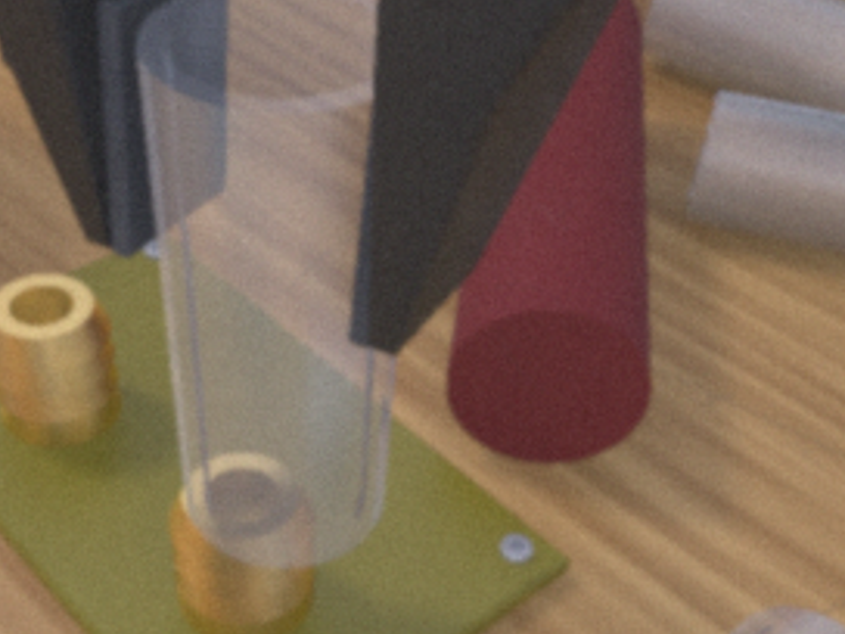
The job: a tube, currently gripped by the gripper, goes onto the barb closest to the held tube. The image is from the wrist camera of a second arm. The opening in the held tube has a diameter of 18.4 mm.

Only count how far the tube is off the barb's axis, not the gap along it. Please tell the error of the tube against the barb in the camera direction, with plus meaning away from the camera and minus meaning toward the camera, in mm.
-3.8 mm
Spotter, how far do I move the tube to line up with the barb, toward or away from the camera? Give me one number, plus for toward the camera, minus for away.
-3.8 mm
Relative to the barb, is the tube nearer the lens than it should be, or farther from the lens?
Nearer
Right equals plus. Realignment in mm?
-5.2 mm
